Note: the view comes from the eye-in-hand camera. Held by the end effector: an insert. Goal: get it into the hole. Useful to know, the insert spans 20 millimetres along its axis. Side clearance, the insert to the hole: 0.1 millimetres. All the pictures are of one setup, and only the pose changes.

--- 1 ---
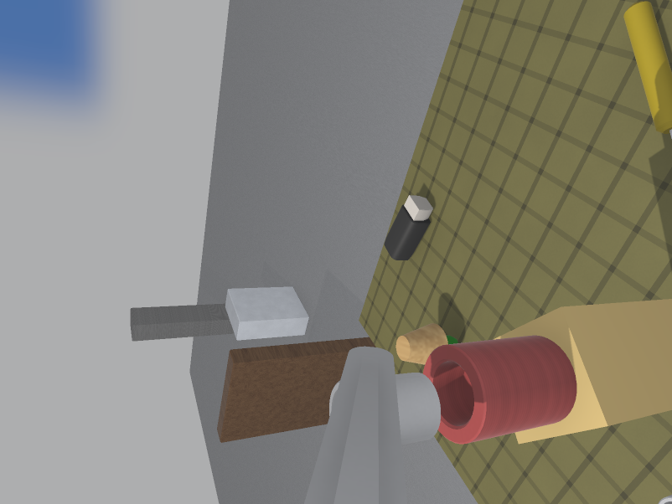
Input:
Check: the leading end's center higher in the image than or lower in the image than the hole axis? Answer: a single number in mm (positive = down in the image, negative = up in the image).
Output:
1.5
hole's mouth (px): (450,393)
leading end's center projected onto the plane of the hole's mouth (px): (454,399)
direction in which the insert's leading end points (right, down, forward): [0.88, 0.00, 0.47]

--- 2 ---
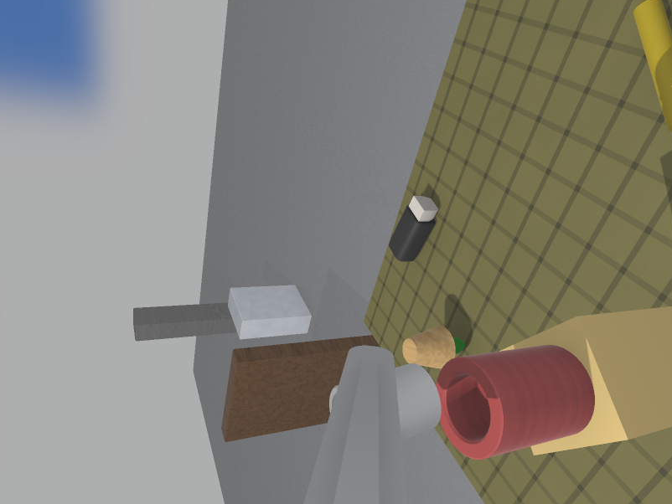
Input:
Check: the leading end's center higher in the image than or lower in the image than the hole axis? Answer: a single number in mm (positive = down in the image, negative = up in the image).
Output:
-4.5
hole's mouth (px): (465,407)
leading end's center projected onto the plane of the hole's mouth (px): (458,388)
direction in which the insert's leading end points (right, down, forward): [0.87, -0.17, 0.45]

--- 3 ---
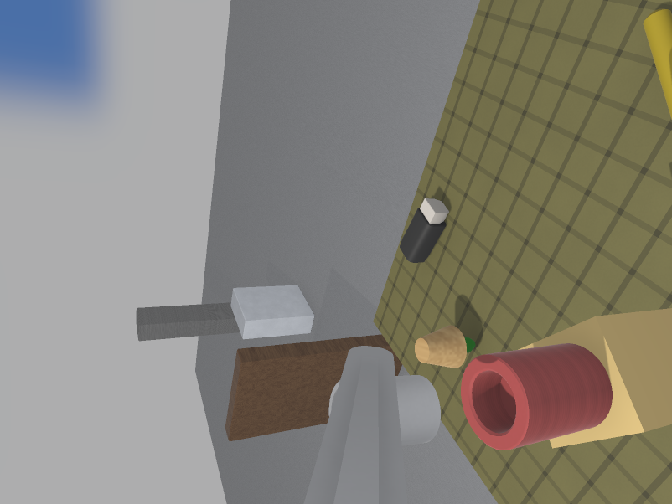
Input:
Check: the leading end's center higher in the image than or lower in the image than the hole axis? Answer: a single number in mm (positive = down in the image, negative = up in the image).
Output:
-1.6
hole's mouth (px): (490,401)
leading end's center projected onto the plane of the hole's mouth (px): (491,394)
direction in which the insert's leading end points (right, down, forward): [0.88, 0.05, 0.48]
